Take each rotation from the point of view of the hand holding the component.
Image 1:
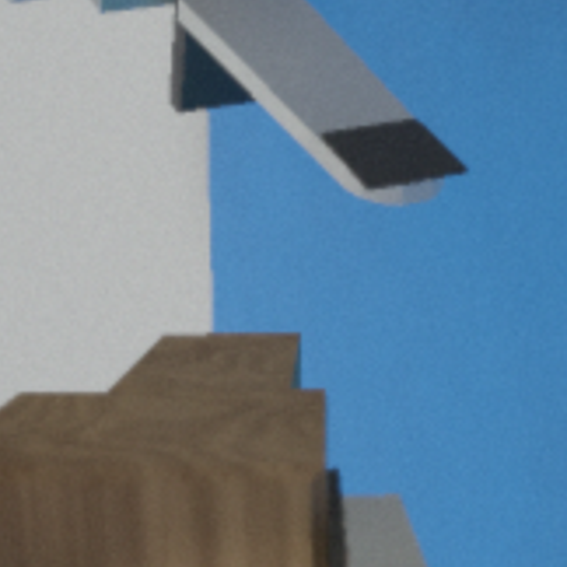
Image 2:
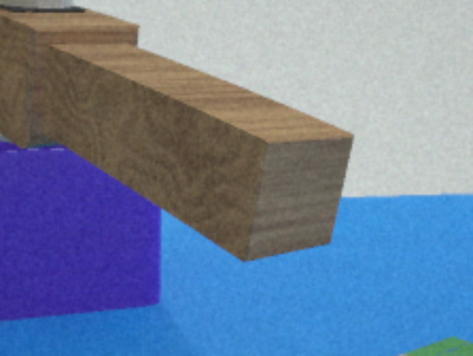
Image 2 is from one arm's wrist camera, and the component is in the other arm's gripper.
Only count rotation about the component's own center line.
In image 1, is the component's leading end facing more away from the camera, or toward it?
away
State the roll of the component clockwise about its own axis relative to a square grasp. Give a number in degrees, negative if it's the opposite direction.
+1
